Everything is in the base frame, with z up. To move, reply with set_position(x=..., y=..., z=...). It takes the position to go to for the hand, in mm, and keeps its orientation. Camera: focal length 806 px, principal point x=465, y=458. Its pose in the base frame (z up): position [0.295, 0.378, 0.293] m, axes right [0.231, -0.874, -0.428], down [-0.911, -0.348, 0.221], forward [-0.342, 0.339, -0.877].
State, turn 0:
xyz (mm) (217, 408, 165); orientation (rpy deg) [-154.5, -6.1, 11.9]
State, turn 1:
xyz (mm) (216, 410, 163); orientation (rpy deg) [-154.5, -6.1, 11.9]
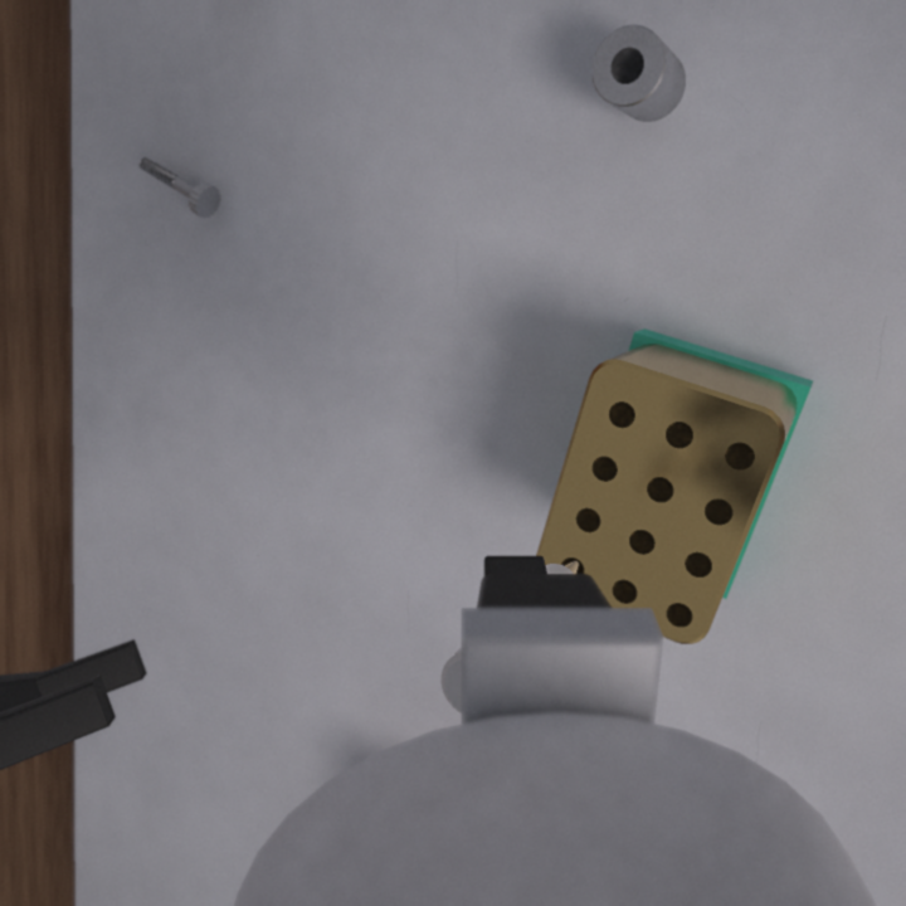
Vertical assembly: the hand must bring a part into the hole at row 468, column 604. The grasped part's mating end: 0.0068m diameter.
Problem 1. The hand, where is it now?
(216, 410, 163)
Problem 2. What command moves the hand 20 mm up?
set_position(x=216, y=410, z=183)
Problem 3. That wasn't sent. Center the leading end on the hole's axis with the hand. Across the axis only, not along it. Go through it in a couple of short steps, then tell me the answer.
Now at (216, 410, 163)
Move by (15, 7, 0)
x: 216 + 15 = 231
y: 410 + 7 = 417
z: 163 + 0 = 163
=> set_position(x=231, y=417, z=163)
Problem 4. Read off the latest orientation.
[-154.5, -6.1, 11.9]
